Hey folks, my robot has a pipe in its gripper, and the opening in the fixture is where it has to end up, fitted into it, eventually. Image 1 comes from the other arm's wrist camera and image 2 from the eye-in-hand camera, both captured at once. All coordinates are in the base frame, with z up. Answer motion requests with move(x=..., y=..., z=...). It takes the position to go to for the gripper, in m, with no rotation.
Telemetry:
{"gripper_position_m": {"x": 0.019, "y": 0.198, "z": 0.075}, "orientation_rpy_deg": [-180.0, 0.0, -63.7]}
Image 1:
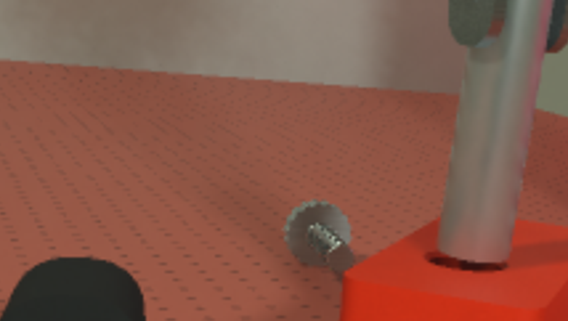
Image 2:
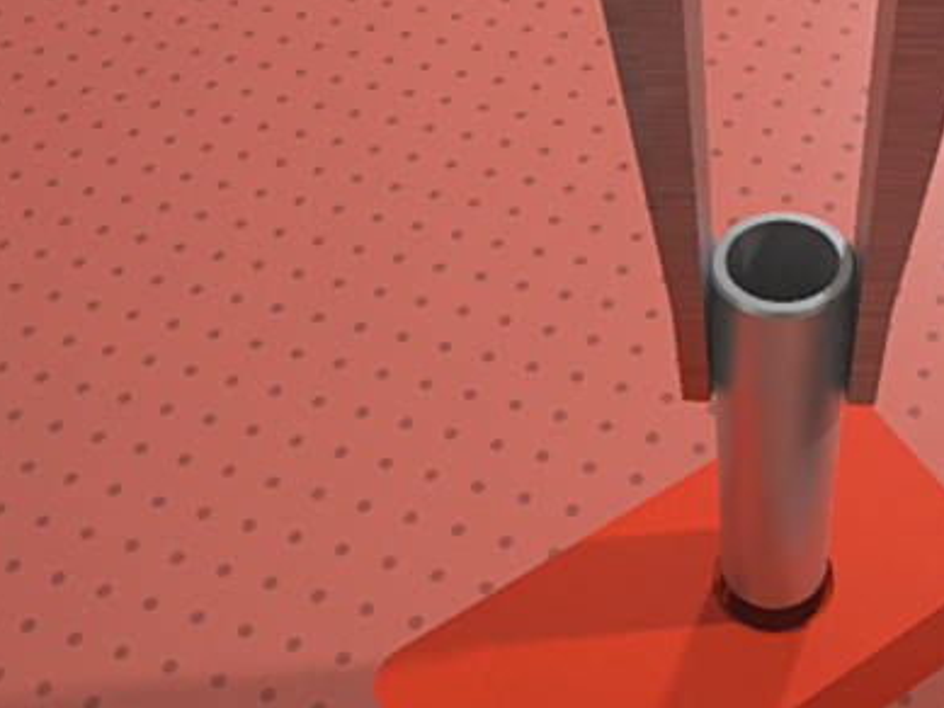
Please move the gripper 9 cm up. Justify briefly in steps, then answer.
Now at {"x": 0.019, "y": 0.198, "z": 0.075}
Move by {"x": 0.000, "y": 0.000, "z": 0.090}
x: 0.019 + 0.000 = 0.019
y: 0.198 + 0.000 = 0.198
z: 0.075 + 0.090 = 0.165
Answer: move(x=0.019, y=0.198, z=0.165)
